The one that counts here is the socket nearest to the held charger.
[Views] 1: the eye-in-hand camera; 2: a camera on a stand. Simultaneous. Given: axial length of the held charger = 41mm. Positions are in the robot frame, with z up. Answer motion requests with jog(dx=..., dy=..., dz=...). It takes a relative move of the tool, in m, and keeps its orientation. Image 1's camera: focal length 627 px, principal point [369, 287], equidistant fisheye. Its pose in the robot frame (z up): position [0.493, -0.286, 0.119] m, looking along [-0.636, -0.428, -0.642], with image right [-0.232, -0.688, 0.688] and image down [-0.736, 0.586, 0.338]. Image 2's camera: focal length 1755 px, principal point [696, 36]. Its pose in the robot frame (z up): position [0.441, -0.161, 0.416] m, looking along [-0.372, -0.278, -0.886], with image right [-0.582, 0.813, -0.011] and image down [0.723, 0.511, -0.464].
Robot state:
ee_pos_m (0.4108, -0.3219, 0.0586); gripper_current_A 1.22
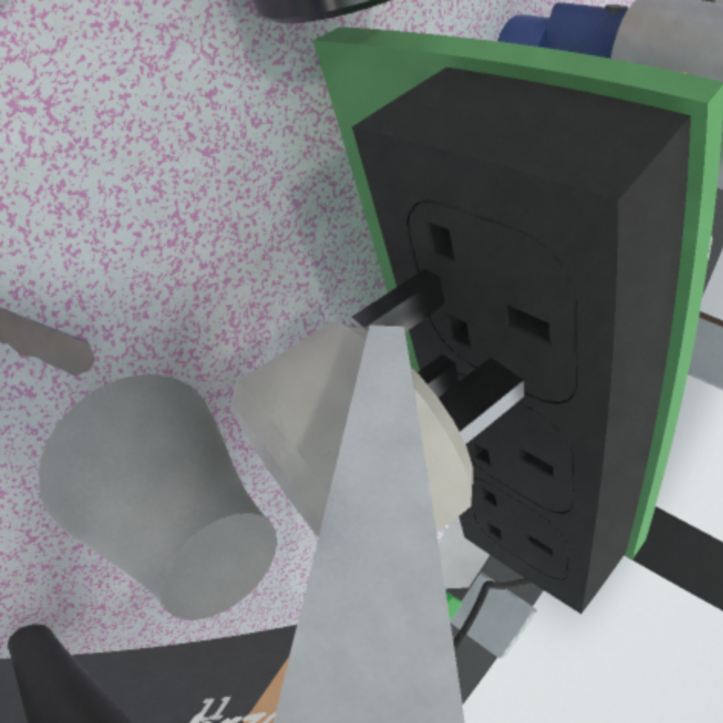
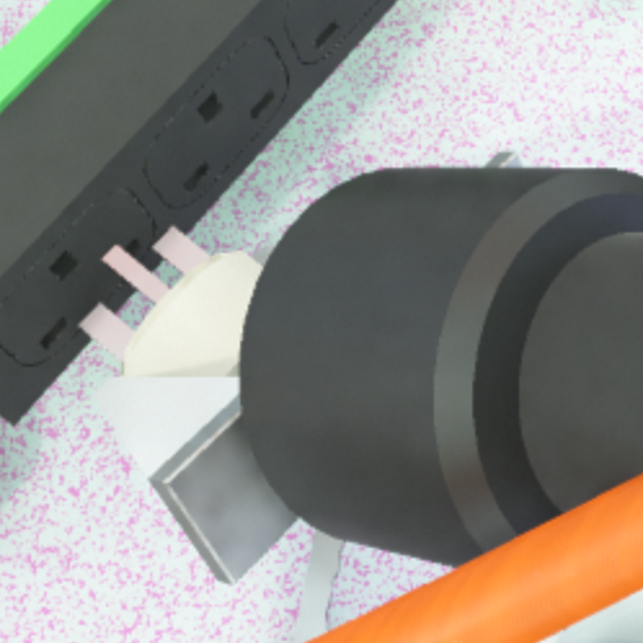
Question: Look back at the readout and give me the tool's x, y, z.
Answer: (0.4108, -0.3219, 0.0586)
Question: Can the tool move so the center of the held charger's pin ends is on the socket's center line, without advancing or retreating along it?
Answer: jog(dx=0.0072, dy=0.0000, dz=-0.0001)
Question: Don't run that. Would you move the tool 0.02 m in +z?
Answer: jog(dx=0.0000, dy=0.0000, dz=0.0200)
